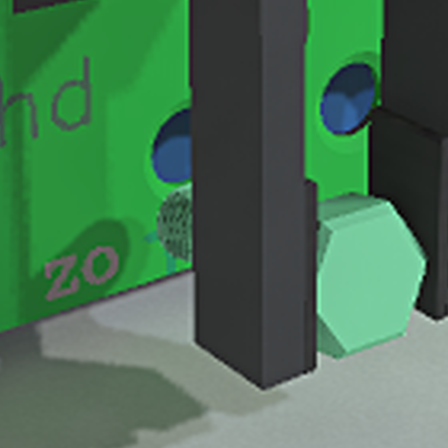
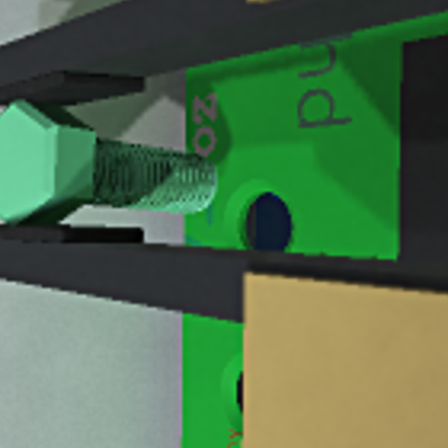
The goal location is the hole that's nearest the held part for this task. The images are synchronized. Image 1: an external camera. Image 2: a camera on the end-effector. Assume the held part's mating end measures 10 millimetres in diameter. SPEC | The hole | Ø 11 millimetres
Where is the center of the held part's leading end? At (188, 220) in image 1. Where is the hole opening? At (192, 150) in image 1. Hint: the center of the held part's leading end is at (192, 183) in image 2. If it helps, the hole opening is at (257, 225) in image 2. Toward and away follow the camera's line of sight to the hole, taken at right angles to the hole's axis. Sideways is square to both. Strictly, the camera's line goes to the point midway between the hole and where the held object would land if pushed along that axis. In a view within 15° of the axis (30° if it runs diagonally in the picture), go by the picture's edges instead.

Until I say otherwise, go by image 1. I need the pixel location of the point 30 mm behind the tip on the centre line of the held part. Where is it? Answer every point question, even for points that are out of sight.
(321, 265)

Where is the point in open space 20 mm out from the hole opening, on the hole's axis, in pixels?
(284, 202)

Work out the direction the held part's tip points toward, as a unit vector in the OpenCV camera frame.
[-0.60, -0.09, 0.80]

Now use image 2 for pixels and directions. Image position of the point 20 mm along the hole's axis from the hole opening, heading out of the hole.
(156, 226)

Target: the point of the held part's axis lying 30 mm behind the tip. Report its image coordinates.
(58, 167)

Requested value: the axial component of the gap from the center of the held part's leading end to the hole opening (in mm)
9 mm

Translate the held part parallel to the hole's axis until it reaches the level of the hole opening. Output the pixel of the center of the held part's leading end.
(235, 184)

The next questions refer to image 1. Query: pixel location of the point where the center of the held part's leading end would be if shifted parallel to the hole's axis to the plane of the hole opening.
(149, 196)

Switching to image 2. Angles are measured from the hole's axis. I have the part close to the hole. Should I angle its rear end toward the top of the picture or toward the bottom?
Bottom

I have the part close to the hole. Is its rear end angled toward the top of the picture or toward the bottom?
Top

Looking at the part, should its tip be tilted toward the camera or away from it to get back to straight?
toward

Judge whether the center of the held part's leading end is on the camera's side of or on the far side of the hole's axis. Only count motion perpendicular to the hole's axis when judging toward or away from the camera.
Far side

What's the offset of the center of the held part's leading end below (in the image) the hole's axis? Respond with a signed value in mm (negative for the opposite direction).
-7

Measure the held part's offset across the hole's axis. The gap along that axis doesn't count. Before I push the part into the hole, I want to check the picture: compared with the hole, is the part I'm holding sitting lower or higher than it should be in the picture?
higher
